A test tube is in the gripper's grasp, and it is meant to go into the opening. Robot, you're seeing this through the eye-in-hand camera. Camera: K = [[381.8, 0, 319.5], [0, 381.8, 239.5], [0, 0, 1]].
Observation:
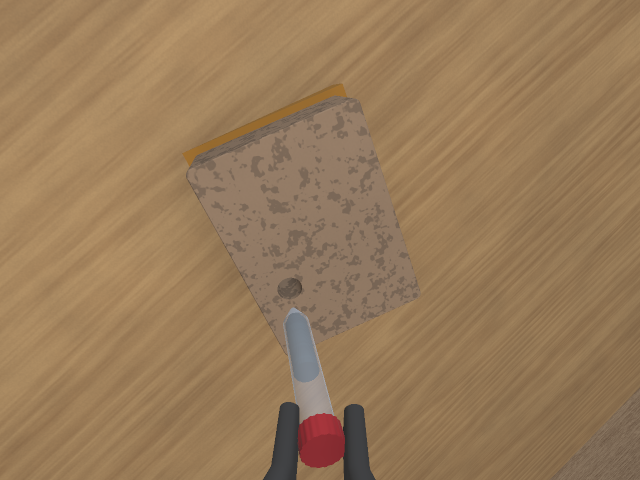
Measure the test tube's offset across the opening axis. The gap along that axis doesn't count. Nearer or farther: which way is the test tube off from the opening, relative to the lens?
Farther
